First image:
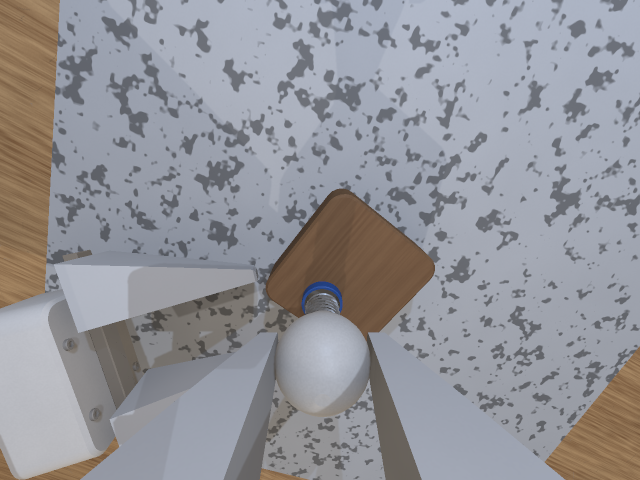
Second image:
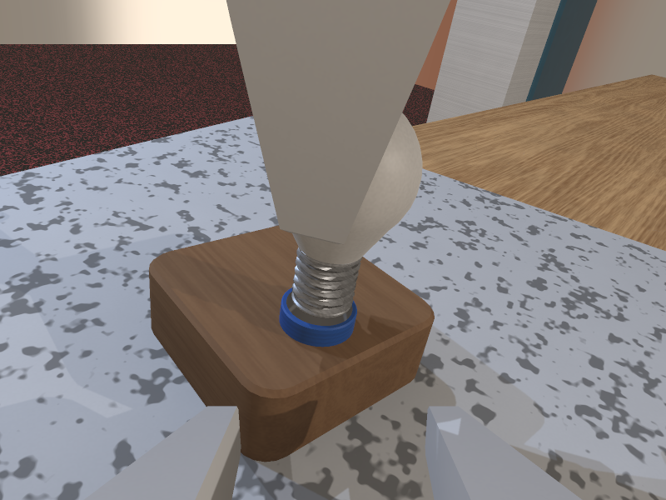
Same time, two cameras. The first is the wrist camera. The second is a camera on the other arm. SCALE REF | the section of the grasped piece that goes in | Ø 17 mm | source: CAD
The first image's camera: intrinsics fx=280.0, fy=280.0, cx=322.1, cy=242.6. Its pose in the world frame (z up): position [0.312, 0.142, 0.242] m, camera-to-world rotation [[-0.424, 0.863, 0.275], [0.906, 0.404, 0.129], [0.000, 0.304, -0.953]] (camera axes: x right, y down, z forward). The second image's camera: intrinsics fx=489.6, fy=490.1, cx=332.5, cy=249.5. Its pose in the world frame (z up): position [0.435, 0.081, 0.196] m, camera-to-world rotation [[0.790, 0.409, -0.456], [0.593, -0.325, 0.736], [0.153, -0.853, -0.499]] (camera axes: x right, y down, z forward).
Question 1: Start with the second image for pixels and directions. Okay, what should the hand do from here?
It's lined up and straight, so guide it straight in.

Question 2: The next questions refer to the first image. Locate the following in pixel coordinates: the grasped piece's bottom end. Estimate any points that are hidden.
(322, 307)

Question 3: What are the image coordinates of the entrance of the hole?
(322, 305)

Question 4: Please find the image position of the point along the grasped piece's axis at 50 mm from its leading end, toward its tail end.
(322, 386)

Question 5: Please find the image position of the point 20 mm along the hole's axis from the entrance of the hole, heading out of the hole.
(322, 328)

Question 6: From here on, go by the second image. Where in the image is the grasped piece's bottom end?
(321, 299)

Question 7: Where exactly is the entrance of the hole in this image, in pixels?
(319, 304)

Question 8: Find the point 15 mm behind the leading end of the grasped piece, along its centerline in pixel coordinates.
(329, 252)

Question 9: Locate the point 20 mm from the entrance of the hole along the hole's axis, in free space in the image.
(330, 240)

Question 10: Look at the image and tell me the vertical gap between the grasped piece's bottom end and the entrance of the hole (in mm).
1.4 mm

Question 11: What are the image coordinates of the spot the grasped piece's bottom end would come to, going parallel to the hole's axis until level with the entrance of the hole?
(320, 303)

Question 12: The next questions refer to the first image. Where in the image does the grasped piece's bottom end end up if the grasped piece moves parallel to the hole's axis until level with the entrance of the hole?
(322, 305)
